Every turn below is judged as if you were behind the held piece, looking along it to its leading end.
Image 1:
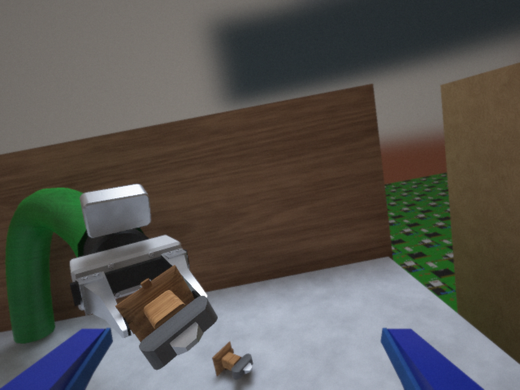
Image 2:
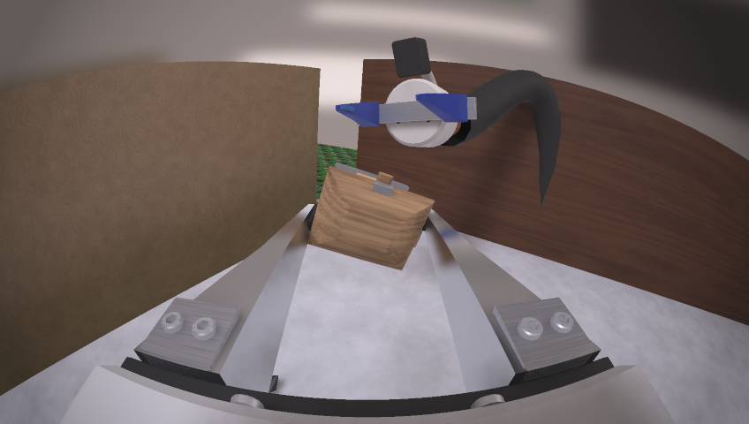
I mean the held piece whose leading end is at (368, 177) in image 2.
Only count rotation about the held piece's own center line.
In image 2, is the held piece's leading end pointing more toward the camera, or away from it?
away
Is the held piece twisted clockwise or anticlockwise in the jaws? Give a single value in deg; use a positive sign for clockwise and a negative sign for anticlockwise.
19
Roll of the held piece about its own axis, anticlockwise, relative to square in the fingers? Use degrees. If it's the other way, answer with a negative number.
-19
